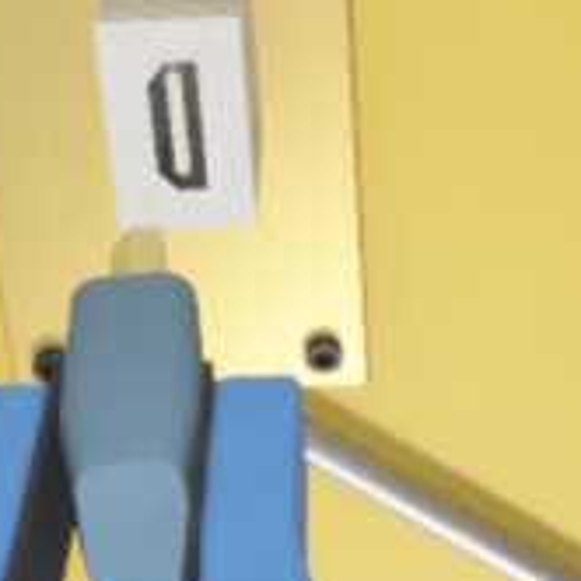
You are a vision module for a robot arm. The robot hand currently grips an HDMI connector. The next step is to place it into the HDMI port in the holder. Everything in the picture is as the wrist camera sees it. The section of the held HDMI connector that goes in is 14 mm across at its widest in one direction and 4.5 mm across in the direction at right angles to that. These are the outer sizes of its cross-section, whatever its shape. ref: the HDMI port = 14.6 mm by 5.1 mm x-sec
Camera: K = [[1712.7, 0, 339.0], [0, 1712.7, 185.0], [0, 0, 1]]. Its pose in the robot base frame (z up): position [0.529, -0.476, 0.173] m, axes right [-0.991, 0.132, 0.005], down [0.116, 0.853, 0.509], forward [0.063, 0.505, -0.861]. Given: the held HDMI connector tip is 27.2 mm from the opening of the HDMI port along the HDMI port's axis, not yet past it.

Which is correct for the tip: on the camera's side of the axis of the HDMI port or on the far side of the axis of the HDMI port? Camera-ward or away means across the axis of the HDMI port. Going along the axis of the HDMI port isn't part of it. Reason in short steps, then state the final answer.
Tip at (143, 294), HDMI port at (177, 128)
Gap along the axis ≈ 27.2 mm
Pushed straight in, it lands at (169, 140)
Its miss has a component of 13.5 px away from the camera
Scale that way ≈ 8.81 px/mm
Offset = 13.5 / 8.81 = 1.5 mm
Answer: Far side
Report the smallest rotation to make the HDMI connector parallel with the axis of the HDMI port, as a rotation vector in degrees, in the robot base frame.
[0, 4, 0]
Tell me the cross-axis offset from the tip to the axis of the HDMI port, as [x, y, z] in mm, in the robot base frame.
[-1.1, -1.3, 0.0]
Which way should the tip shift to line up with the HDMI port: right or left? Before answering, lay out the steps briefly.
Tip at (143, 294), HDMI port at (177, 128)
Gap along the axis ≈ 27.2 mm
Pushed straight in, it lands at (169, 140)
Its miss has a component of 6.3 px left
Scale that way ≈ 10.15 px/mm
Offset = 6.3 / 10.15 = 0.6 mm
Answer: Right
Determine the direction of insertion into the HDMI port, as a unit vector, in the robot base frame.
[0.00, 0.00, -1.00]
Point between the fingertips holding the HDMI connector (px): (141, 426)
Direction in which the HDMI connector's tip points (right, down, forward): [-0.08, -0.50, 0.86]
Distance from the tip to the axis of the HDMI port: 1.7 mm
